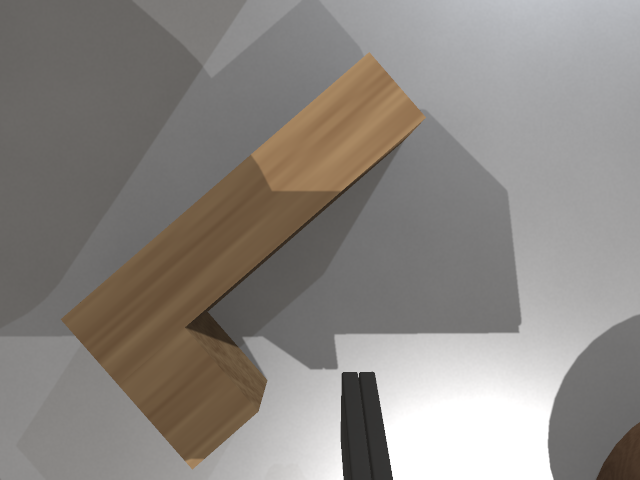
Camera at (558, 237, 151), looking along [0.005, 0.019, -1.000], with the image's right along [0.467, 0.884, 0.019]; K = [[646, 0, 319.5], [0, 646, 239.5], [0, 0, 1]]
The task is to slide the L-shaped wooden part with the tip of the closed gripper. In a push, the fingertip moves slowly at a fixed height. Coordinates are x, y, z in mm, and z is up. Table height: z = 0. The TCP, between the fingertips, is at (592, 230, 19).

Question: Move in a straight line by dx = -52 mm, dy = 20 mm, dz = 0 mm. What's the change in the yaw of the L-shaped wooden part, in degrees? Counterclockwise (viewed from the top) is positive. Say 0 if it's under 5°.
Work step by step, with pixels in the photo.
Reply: The push goes from (357, 404) to (325, 133).
In the photo, it goes mostly up.
The center of mass is at (240, 255).
The push's line passes right of the center of mass.
Pushing up, right of the center of mass, turns it counterclockwise.
Answer: 19
